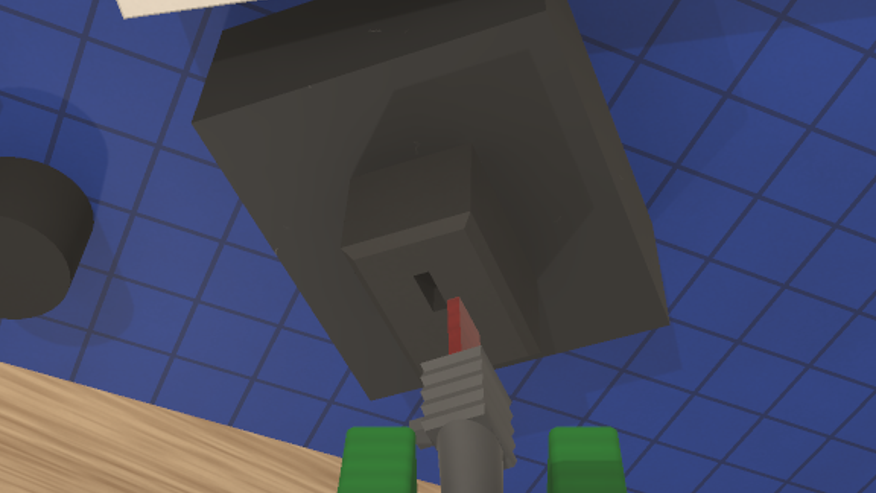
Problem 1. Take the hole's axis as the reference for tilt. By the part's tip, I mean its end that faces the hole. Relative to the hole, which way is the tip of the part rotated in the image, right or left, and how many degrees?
Left, 2.7 degrees

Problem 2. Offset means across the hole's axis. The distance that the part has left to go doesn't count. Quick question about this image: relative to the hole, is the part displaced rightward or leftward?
It's displaced rightward.

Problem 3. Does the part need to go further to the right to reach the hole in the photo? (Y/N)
N

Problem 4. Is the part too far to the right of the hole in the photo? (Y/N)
Y

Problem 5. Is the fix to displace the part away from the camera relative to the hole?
Yes
